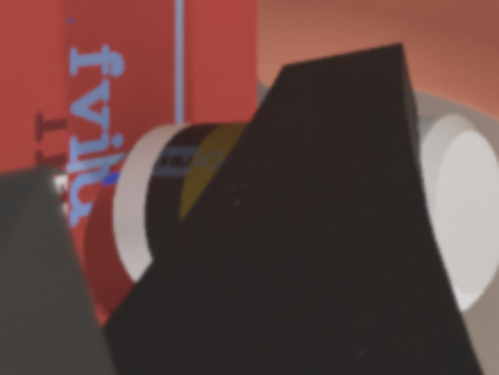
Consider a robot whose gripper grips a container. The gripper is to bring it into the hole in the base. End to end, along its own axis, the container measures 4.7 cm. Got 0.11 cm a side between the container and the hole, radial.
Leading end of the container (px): (160, 209)
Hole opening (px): (158, 233)
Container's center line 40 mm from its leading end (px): (416, 211)
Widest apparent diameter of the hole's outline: 183 px
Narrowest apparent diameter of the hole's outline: 125 px
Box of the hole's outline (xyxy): [89, 144, 218, 323]
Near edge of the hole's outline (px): (93, 220)
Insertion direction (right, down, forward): [-0.81, -0.02, 0.59]
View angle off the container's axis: 50°
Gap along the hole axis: 4.2 mm
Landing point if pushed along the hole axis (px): (139, 205)
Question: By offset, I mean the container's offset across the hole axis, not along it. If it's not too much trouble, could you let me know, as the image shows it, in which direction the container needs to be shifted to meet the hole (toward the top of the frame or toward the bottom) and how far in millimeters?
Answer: Toward the bottom of the frame, 3.2 mm
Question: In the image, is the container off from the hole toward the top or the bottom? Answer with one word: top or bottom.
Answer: top
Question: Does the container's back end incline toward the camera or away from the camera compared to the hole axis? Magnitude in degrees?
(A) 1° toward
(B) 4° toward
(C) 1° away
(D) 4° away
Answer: D
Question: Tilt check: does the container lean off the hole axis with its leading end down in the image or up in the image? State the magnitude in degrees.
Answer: Down, 8°
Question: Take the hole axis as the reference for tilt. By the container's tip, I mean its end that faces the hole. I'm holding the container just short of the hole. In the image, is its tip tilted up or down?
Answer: Down
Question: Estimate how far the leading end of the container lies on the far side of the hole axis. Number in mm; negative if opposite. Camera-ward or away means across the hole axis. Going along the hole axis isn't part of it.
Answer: -4.8
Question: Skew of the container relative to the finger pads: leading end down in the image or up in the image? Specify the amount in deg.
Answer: Down, 4°
